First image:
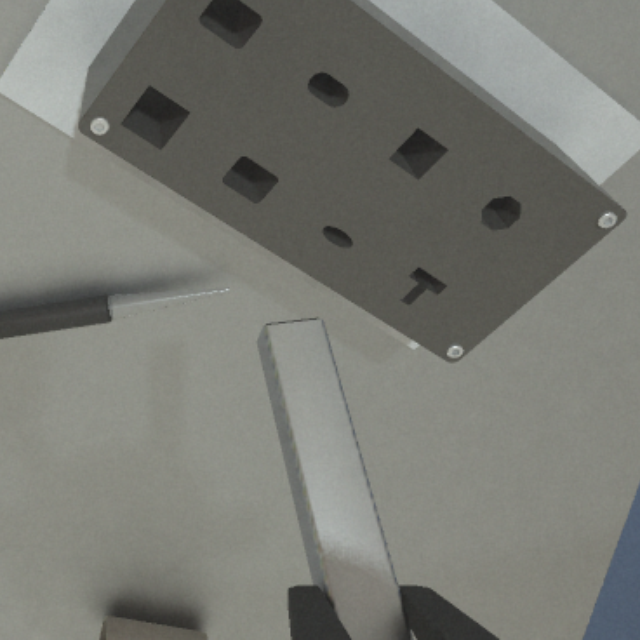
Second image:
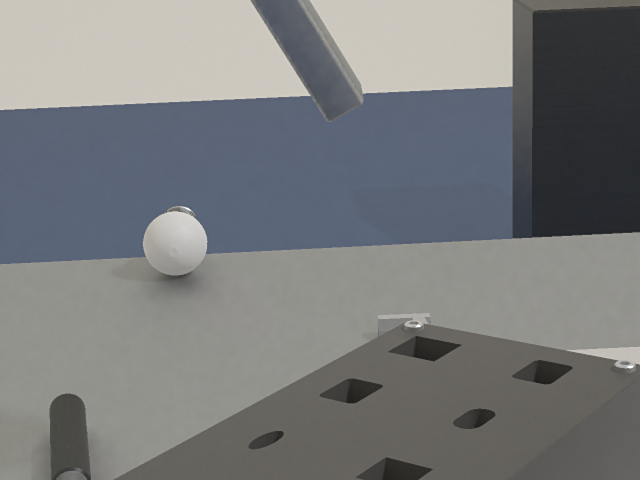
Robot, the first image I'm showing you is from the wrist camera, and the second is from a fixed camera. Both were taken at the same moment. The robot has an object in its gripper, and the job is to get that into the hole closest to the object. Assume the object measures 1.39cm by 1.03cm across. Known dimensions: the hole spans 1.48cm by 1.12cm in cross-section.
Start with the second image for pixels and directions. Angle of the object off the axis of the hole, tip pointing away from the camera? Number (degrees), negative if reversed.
+10

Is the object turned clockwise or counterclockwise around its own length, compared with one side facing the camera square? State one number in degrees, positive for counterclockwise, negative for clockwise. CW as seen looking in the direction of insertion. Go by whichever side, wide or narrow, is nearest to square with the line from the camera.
-8

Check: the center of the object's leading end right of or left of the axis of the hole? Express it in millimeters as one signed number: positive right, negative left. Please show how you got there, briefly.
Tip at (345, 104), hole at (351, 390)
Gap along the axis ≈ 73.5 mm
Pushed straight in, it lands at (354, 390)
Its miss has a component of 3.1 px right
Scale that way ≈ 3.94 px/mm
Offset = 3.1 / 3.94 = 0.8 mm
So: +0.8

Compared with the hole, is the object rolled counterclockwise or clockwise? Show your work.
Across its tip, its midline runs from (329, 113) to (361, 95)
Matched to the hole, that would run from (331, 108) to (359, 100)
So it's rolled about 35° counterclockwise
So: Counterclockwise
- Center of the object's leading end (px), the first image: (288, 328)
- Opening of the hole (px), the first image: (250, 180)
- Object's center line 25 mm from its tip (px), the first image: (316, 438)
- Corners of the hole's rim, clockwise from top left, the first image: (242, 154), (280, 179), (257, 205), (219, 181)
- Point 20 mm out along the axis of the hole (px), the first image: (258, 212)
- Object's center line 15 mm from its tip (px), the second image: (313, 53)
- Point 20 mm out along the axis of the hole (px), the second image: (349, 316)
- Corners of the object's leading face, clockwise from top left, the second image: (328, 105), (359, 87), (362, 104), (330, 122)
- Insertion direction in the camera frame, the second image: [0.04, 0.96, 0.27]
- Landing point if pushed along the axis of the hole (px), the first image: (250, 177)
